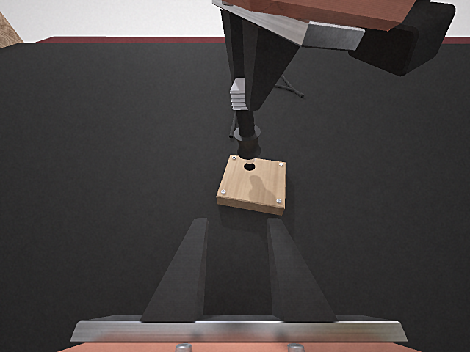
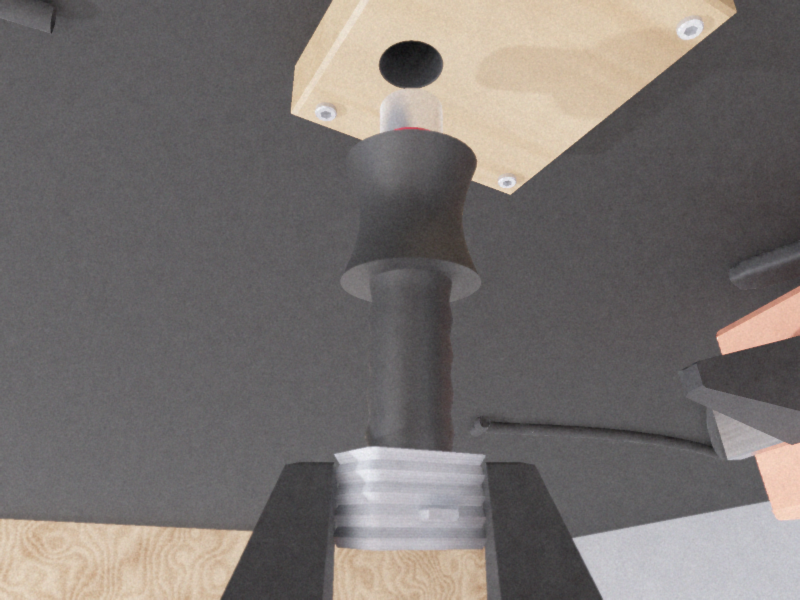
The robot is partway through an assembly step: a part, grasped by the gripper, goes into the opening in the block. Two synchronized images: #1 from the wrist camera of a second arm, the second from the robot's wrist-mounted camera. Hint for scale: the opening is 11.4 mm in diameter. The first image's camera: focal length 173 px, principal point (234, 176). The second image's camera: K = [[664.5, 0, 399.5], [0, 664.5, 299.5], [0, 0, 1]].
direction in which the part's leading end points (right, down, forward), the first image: [0.14, 0.61, 0.78]
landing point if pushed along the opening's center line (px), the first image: (249, 166)
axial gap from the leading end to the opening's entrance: 10 mm
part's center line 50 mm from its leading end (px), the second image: (410, 382)
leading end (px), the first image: (249, 159)
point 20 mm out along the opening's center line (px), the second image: (411, 151)
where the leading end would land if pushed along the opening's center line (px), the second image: (411, 65)
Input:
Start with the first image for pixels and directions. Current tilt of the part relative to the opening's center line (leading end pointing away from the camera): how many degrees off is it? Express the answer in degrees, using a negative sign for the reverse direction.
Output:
3
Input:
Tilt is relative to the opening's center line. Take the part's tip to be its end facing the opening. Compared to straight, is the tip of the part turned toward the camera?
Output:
No
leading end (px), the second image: (411, 106)
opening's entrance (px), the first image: (249, 166)
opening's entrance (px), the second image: (411, 65)
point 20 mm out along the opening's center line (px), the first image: (250, 152)
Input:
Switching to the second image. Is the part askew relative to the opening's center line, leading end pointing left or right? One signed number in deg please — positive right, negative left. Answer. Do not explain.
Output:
1
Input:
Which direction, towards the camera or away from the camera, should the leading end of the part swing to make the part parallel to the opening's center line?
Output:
away
